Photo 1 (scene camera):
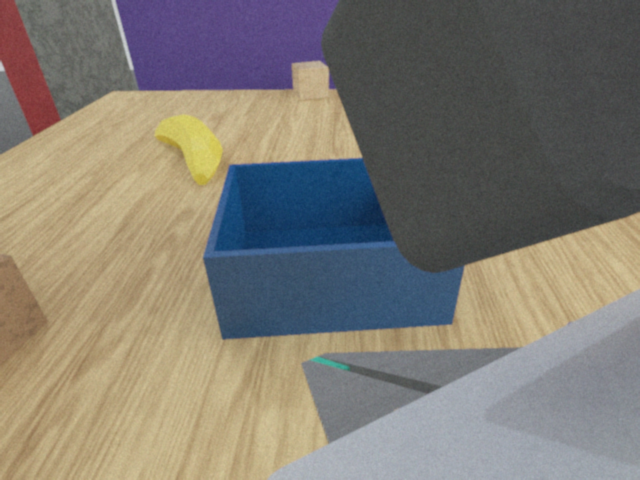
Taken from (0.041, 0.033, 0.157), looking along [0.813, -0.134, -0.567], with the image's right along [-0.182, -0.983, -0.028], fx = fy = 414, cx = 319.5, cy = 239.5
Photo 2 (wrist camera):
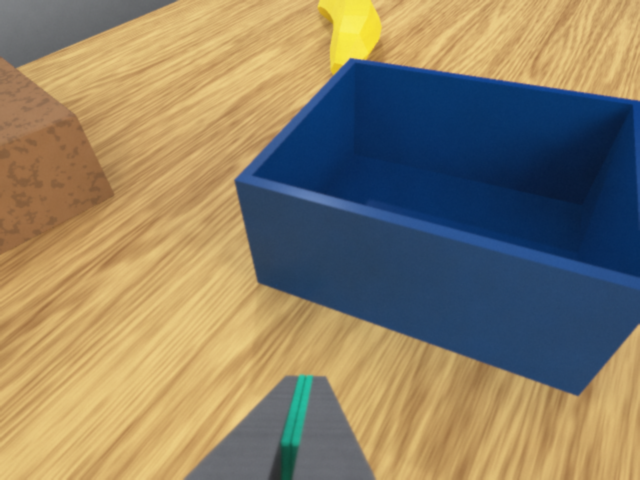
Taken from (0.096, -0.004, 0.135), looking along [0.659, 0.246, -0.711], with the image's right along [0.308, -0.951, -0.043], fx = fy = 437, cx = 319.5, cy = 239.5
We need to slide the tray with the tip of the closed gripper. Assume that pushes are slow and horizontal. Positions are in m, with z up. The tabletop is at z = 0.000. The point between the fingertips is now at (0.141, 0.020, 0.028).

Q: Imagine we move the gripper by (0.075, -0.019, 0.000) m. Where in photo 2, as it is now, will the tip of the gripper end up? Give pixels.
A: (425, 216)

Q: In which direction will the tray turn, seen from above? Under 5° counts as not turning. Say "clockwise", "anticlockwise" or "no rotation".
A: no rotation
